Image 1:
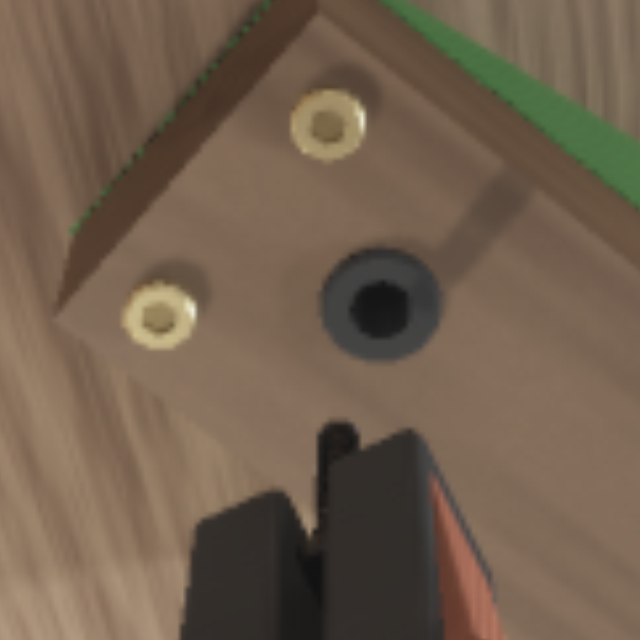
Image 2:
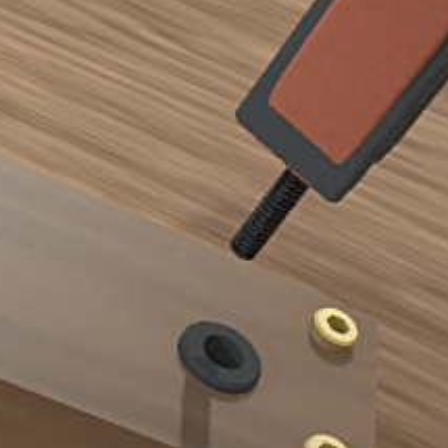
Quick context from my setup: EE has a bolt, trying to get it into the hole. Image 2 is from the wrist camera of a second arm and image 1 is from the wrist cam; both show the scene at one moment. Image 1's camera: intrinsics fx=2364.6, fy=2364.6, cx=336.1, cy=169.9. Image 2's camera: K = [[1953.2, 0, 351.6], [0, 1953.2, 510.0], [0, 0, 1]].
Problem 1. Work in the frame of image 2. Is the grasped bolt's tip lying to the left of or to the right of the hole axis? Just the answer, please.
Left

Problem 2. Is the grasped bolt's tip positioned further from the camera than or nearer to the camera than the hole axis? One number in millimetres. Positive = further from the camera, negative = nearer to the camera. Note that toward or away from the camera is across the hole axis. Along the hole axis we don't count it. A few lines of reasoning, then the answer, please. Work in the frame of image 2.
Image 2: tip at [241, 249], hole at [223, 352]
Image 1: tip at [339, 437], hole at [381, 310]
Let g be the gap along the axis, d the offset away from image 2's camera, and s the offset to the right in image 2
s ≈ -3.9 mm
In image 2 it looks 9.2 mm out along the axis: 0.78 g + 0.63 d + 0.01 s = 9.2
In image 1 it looks -3.7 mm across the axis (right is positive): -0.88 d - 0.47 s = -3.7
Solving: g = 6.8 mm, d = 6.3 mm
Answer: 6.3
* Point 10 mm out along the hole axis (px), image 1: [386, 369]
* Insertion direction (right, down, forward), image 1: [-0.02, -0.34, 0.94]
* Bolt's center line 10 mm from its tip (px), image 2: [294, 182]
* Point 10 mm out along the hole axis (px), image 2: [269, 282]
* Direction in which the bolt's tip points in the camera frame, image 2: [-0.53, 0.55, 0.65]
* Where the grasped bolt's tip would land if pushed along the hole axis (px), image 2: [211, 297]
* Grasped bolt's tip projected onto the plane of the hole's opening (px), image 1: [337, 395]
